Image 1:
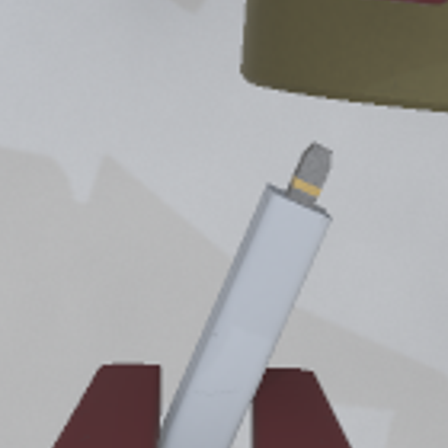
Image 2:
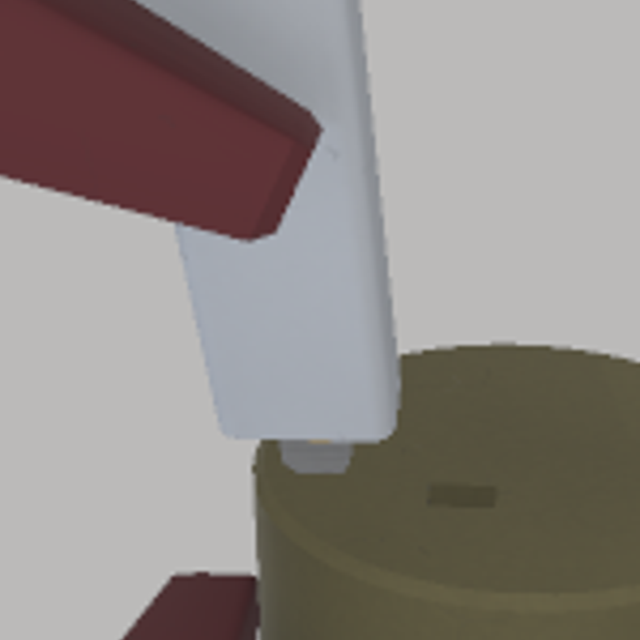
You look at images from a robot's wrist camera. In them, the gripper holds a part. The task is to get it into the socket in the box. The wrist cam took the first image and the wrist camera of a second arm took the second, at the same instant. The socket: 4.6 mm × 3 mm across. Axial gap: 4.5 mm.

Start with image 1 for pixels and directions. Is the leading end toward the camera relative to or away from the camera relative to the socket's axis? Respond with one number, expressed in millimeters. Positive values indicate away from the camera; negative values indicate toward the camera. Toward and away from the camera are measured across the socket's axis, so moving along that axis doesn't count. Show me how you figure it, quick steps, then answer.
Image 1: leading end at x=322, y=146, socket at x=365, y=95
Image 2: leading end at x=321, y=464, socket at x=462, y=495
Let g be the gap along the axis, d the offset away from image 1's camera, and s the offset to the right in image 1
s ≈ -3.7 mm
In image 1 it looks 5.1 mm out along the axis: 1.0 g - 0.06 d = 5.1
In image 2 it looks -8.9 mm across the axis (right is positive): 1.0 d - 0.06 s = -8.9
Solving: g = 4.6 mm, d = -9.1 mm
Answer: -9.1

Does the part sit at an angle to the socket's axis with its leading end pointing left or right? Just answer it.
Right

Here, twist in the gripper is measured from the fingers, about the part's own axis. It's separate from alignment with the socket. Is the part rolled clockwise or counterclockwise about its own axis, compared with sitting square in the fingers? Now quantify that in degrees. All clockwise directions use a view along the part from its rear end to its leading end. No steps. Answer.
1° clockwise

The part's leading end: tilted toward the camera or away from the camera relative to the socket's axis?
Away
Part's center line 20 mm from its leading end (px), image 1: x=238, y=338
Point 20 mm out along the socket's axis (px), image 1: x=346, y=290
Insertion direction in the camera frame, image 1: [0.10, -0.97, -0.23]
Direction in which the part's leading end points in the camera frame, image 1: [0.41, -0.90, -0.12]
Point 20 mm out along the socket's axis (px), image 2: x=468, y=216
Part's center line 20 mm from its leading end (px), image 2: x=281, y=218
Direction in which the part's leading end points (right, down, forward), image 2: [-0.07, 0.65, 0.76]
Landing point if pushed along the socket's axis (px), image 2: x=323, y=525
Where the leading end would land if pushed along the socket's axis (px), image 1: x=327, y=97

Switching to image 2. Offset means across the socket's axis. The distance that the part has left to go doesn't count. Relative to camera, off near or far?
Near

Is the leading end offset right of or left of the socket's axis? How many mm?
9.1 mm left

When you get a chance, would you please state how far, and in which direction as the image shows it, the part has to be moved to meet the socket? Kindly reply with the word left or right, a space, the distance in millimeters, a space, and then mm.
right 9.1 mm
